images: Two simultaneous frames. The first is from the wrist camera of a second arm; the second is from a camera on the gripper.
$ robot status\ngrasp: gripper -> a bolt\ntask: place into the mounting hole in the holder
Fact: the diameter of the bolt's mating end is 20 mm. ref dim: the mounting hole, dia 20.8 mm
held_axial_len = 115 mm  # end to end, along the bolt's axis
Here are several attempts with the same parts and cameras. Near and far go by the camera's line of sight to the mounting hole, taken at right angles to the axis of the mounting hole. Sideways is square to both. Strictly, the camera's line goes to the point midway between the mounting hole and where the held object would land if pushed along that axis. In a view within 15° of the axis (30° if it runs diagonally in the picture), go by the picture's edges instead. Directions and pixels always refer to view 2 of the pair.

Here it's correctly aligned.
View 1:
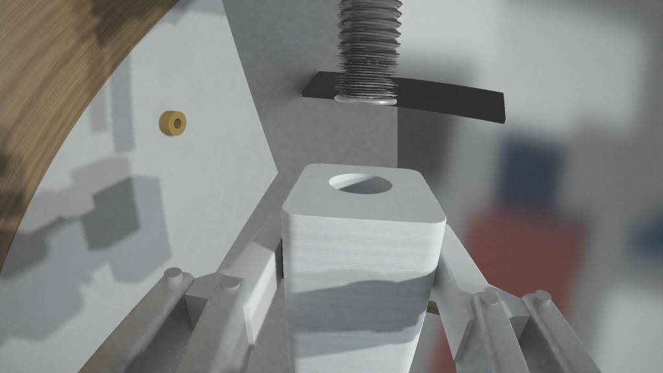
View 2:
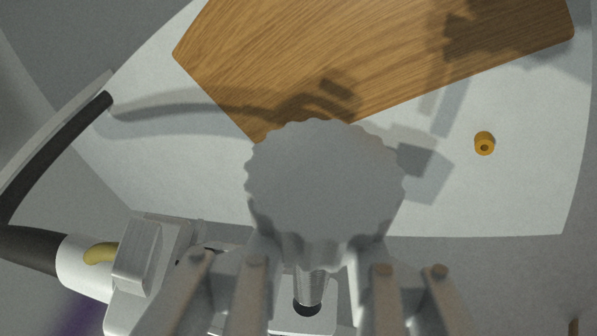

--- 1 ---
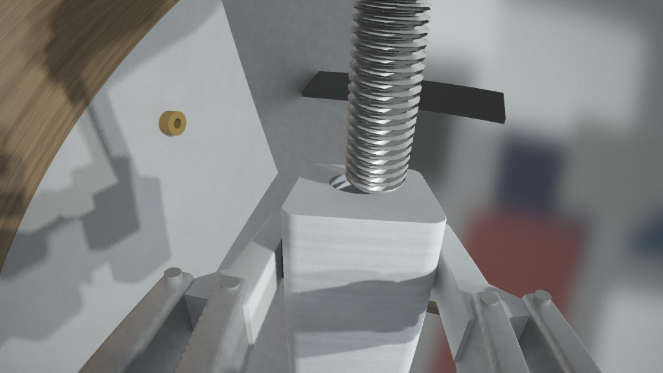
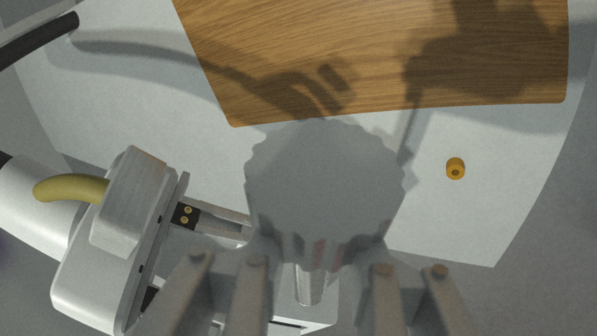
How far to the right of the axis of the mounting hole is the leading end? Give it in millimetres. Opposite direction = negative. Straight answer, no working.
-2.1
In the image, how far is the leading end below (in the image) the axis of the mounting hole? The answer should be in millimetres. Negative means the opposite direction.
4.3
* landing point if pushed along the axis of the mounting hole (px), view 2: (306,293)
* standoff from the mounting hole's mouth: 3.4 mm

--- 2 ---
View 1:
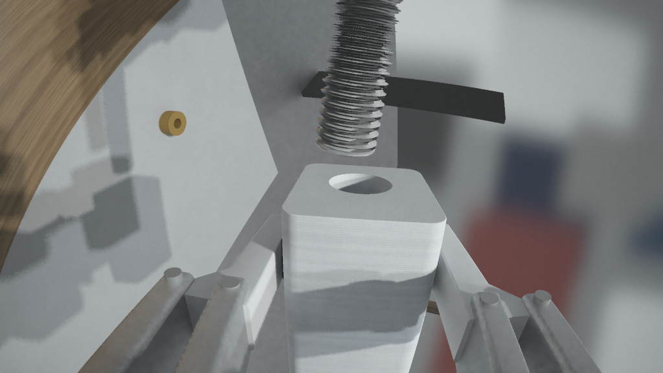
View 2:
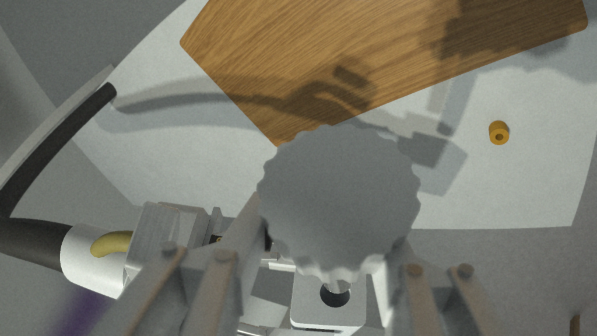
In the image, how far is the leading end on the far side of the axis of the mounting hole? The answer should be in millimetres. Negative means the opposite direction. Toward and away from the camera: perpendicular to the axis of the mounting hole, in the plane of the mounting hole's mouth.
5.5
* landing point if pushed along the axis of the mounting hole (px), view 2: (335,285)
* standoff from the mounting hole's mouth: 11.9 mm

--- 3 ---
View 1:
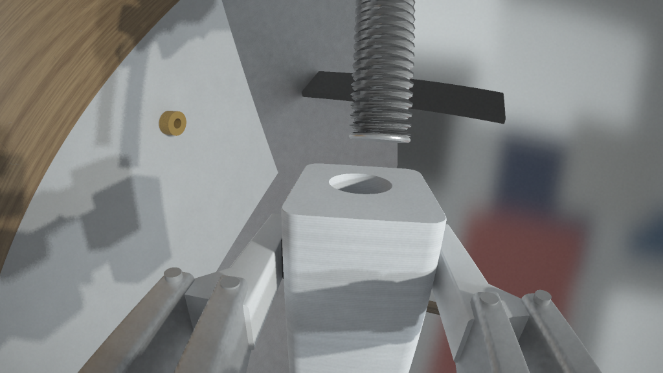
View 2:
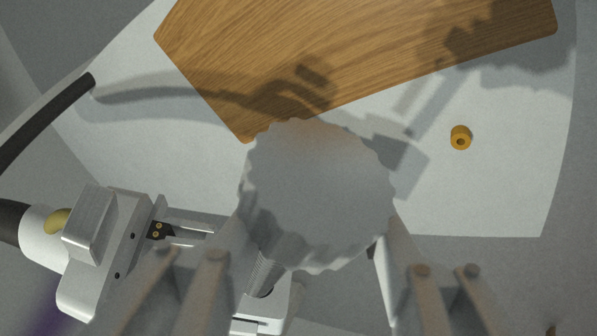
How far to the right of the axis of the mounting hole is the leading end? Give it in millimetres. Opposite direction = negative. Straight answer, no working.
-2.7
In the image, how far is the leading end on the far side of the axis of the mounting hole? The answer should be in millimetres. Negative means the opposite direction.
-4.4
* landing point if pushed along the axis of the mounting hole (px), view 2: (255,290)
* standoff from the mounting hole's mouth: 14.6 mm

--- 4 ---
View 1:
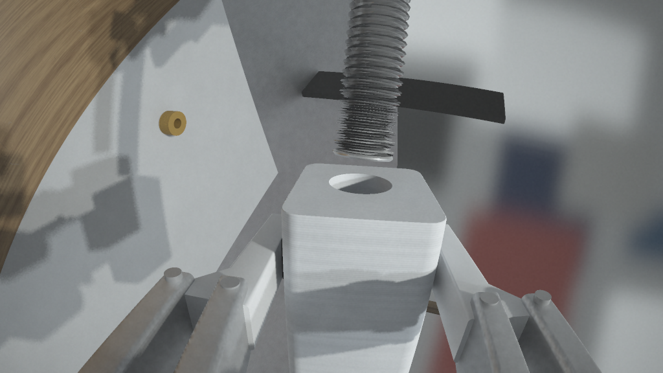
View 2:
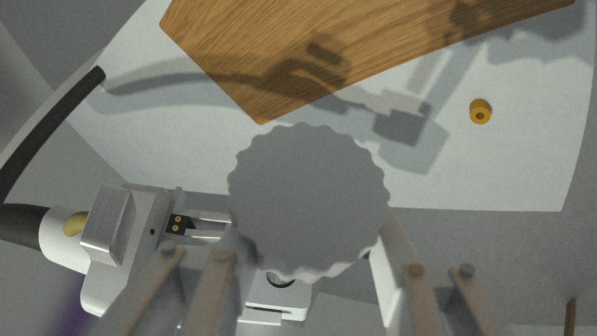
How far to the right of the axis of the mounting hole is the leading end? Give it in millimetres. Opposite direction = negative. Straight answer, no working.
0.0
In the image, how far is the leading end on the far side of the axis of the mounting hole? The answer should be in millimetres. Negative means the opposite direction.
-0.1
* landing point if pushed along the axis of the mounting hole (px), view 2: (281,273)
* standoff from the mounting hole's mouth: 8.7 mm
